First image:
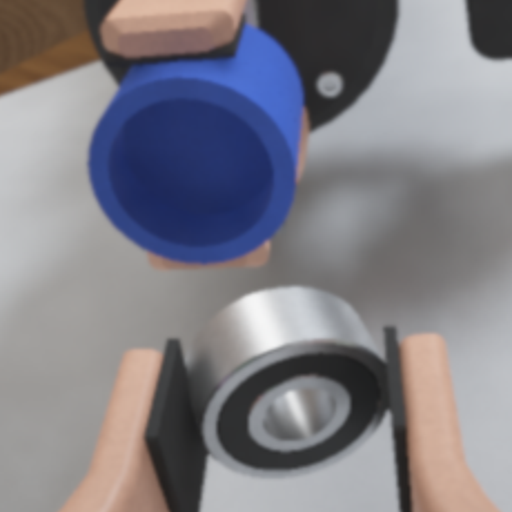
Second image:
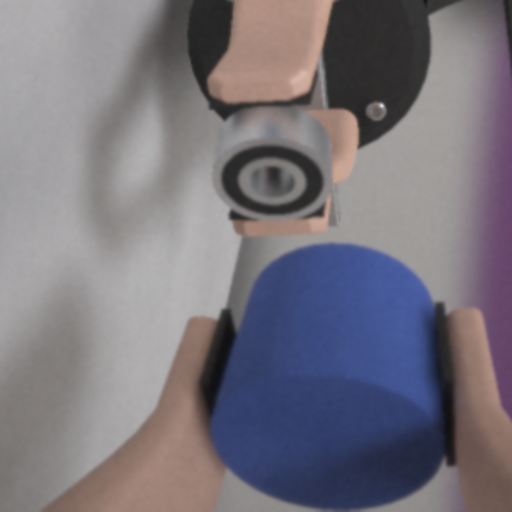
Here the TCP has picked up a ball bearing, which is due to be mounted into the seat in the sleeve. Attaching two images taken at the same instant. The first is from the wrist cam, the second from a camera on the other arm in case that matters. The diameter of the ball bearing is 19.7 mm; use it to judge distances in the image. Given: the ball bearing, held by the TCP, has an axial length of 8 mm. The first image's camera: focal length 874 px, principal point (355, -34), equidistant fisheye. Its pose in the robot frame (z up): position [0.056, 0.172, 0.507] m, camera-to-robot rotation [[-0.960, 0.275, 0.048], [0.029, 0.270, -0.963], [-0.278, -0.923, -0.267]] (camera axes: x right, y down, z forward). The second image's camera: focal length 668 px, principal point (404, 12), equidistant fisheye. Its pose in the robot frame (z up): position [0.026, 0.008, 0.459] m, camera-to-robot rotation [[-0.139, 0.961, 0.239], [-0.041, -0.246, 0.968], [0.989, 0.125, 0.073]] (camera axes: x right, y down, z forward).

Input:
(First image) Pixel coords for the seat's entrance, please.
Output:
(189, 175)
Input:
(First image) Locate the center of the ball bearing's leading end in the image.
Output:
(276, 361)
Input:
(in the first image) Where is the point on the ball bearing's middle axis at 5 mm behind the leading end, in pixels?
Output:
(290, 392)
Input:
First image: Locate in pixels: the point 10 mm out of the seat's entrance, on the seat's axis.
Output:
(176, 216)
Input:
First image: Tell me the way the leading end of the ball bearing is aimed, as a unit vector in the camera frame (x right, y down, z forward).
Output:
[-0.34, -0.28, 0.90]
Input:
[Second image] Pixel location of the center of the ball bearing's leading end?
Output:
(272, 182)
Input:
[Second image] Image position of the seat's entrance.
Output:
(341, 318)
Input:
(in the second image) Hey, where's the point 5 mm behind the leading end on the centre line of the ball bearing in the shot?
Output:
(273, 160)
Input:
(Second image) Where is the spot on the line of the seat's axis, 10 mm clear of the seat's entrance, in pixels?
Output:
(345, 276)
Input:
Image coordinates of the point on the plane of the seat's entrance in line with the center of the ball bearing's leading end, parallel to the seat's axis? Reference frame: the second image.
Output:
(244, 258)
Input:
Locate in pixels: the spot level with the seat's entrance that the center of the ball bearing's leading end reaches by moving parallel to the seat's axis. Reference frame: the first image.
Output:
(286, 252)
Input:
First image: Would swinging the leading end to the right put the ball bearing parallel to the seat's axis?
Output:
yes
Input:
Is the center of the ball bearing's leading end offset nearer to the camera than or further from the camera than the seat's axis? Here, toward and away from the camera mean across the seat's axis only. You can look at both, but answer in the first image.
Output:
further
